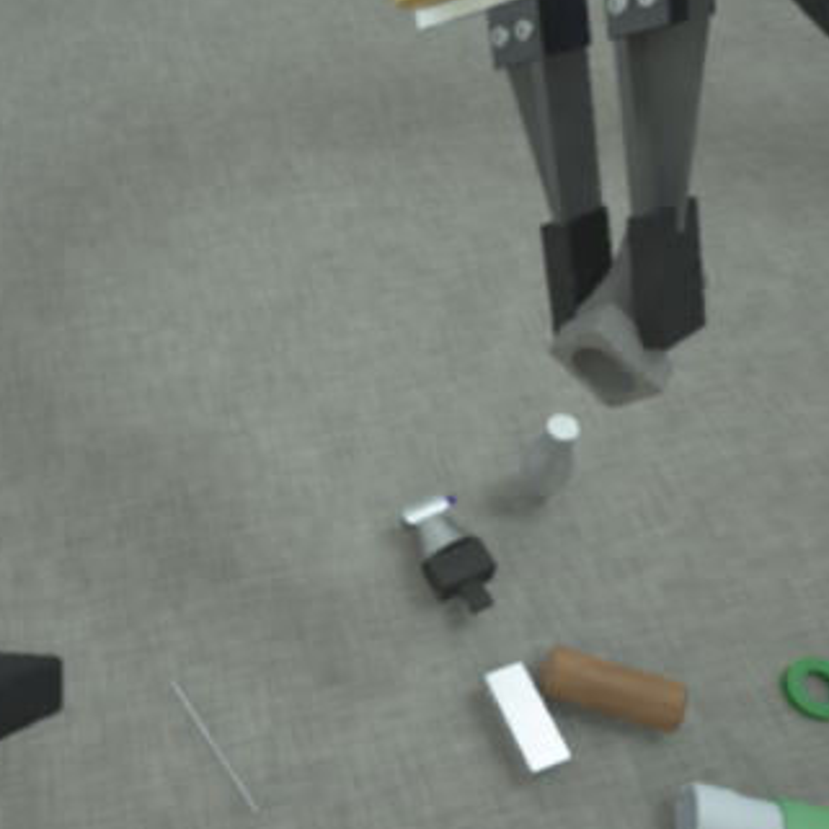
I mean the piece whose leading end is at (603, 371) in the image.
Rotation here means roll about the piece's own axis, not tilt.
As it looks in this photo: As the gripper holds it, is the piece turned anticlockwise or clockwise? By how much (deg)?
24 deg anticlockwise
